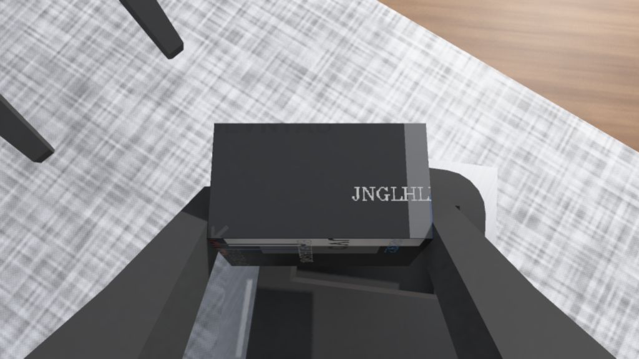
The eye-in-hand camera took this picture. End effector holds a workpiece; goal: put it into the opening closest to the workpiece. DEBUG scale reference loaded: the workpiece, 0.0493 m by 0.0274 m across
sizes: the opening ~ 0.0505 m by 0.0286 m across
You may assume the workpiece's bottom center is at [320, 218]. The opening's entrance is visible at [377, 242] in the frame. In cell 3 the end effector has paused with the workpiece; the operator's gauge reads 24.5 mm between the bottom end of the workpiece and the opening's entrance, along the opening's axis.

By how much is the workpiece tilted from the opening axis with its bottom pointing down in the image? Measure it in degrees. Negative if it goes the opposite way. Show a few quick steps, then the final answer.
Bottom at [320, 218]
30 mm back along its center line: [320, 187]
If it were straight, that would be at [327, 190]
The difference has a component of 2.4 px up in the image
At about 4.07 px/mm, that's 2.4 / 4.07 = 0.6 mm
Its top leans asin(0.6 / 30) = 1° that way, so its bottom points down in the image
Answer: 1

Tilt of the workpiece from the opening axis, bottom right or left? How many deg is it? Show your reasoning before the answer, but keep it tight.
Bottom at [320, 218]
30 mm back along its center line: [320, 187]
If it were straight, that would be at [327, 190]
The difference has a component of 7.7 px left
At about 4.23 px/mm, that's 7.7 / 4.23 = 1.8 mm
Its top leans asin(1.8 / 30) = 3° that way, so its bottom points right
Answer: Right, 3 degrees

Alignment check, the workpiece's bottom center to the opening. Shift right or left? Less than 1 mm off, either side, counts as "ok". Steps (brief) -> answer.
Bottom at [320, 218], opening at [377, 242]
Gap along the axis ≈ 24.5 mm
Pushed straight in, it lands at [315, 235]
Its miss has a component of 61.5 px left
Scale that way ≈ 3.02 px/mm
Offset = 61.5 / 3.02 = 20.4 mm
Answer: Right

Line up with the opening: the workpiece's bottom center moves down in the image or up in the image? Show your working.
Bottom at [320, 218], opening at [377, 242]
Gap along the axis ≈ 24.5 mm
Pushed straight in, it lands at [315, 235]
Its miss has a component of 6.4 px up in the image
Scale that way ≈ 3.0 px/mm
Offset = 6.4 / 3.0 = 2.1 mm
Answer: Down

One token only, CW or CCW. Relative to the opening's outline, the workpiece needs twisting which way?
CW

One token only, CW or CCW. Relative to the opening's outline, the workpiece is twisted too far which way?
CCW
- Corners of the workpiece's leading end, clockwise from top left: [236, 173], [403, 173], [408, 266], [231, 266]
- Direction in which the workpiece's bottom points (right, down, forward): [0.00, 0.32, 0.95]
